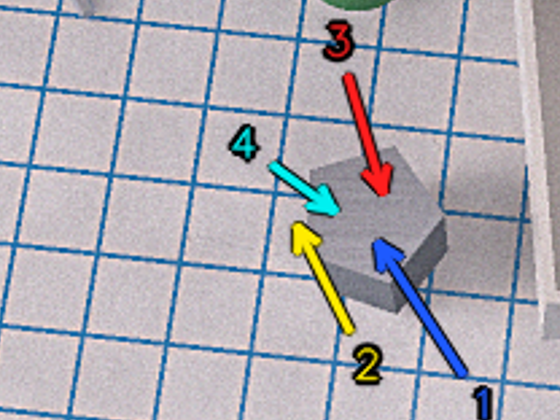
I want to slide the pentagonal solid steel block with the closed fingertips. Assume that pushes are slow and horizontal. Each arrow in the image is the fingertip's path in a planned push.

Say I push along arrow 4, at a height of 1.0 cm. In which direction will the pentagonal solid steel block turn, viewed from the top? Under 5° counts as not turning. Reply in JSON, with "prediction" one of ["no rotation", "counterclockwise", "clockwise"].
{"prediction": "no rotation"}

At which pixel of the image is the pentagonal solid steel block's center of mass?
(373, 231)

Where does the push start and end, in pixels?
From (273, 166) to (333, 210)
